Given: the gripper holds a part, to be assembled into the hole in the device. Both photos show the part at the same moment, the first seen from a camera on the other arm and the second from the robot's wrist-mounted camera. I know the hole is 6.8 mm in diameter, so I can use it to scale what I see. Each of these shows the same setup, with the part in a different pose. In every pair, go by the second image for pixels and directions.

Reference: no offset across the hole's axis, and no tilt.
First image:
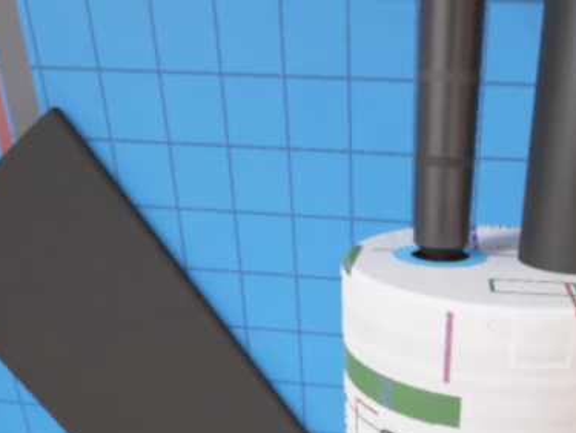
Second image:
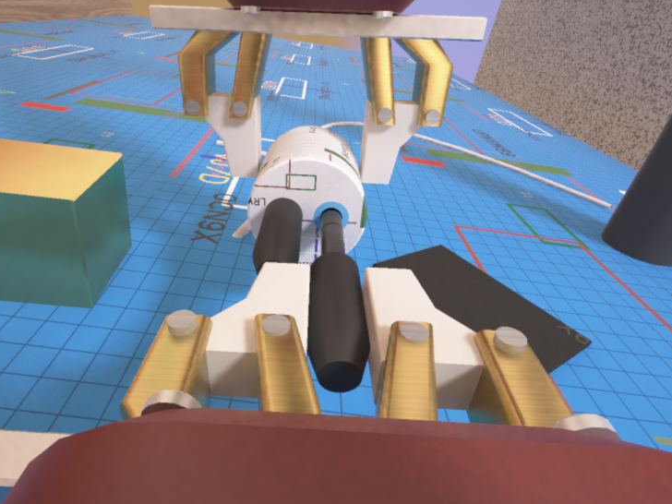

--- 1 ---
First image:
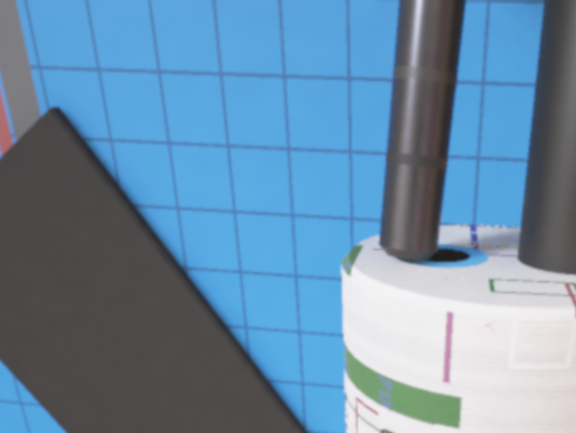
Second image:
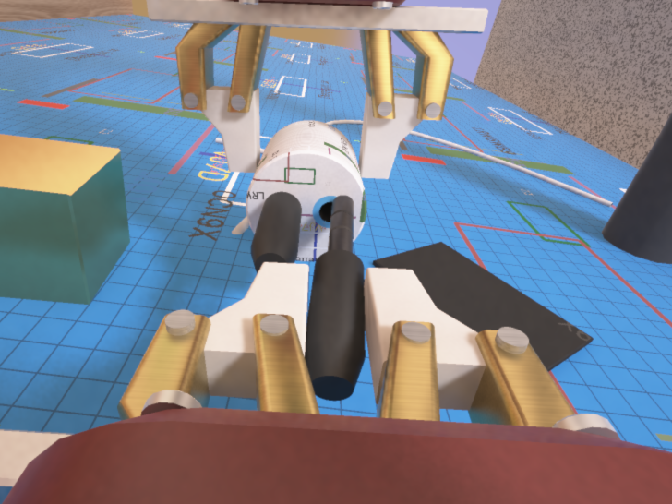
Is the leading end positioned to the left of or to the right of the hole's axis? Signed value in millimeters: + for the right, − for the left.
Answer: 4.0
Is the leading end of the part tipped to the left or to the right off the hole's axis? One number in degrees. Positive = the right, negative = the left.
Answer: 5
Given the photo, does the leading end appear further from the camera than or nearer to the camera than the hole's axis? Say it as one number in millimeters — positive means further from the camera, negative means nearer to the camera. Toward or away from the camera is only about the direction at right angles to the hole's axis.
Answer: -2.9
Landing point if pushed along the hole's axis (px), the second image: (343, 202)

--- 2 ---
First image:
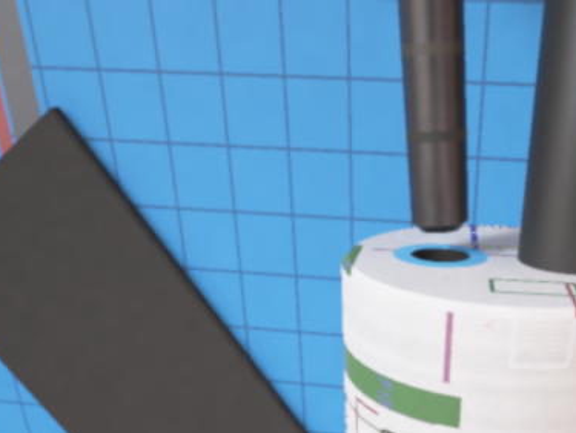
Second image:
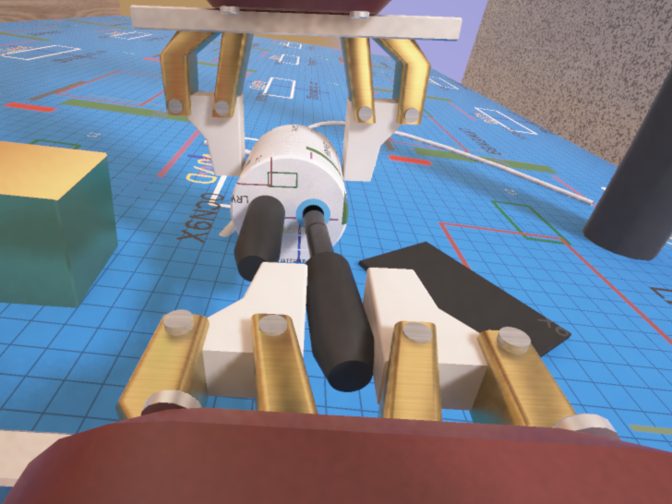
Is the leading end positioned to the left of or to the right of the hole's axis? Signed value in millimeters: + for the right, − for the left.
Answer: 0.1
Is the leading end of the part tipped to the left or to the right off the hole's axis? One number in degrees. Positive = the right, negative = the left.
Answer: -5
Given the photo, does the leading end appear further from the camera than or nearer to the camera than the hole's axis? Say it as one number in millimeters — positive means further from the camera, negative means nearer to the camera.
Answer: 0.0
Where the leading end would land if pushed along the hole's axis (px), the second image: (313, 214)
